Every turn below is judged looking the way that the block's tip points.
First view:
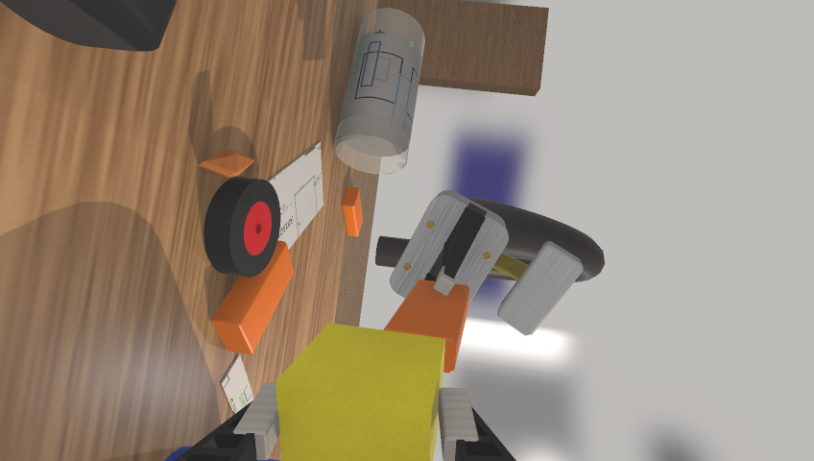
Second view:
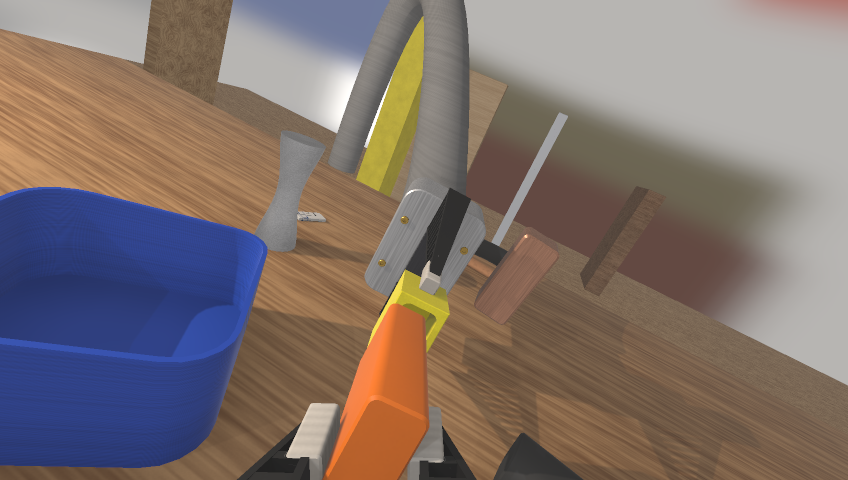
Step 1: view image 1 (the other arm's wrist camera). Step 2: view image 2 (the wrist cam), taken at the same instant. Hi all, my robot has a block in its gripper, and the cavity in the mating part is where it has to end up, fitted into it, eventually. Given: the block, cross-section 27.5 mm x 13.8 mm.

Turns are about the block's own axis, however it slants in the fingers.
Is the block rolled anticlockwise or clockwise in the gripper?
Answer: Clockwise
